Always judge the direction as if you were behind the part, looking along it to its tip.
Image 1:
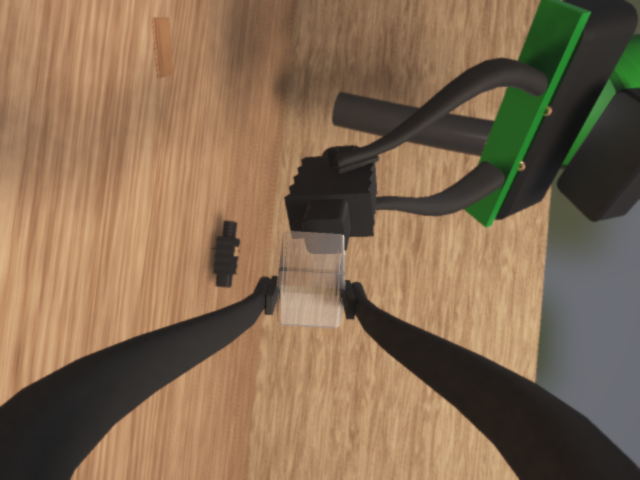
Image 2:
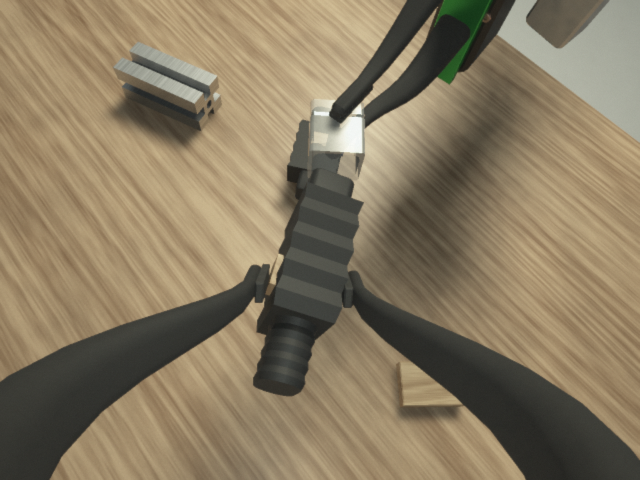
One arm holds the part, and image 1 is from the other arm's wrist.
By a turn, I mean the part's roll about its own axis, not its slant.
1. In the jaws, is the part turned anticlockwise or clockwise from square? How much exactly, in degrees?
clockwise, 12.7°

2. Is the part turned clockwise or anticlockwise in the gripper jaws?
clockwise
